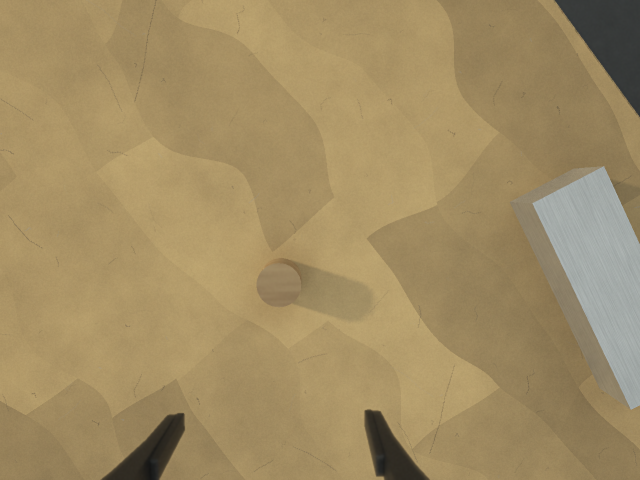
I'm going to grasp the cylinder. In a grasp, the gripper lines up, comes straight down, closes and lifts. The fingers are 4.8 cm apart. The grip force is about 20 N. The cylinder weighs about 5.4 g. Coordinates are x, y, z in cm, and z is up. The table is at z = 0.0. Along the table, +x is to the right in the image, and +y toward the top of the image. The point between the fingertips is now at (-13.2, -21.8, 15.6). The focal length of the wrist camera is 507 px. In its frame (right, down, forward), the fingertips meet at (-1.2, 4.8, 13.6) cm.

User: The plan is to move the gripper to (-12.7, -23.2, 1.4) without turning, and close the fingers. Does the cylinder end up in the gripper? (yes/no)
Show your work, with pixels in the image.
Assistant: Open fingertips: (258, 327) and (346, 326)
Their height above the table: 1.4 cm
Way in: clear.
Between the pads: nothing. They close 1.0 cm to the side of it.
Answer: no
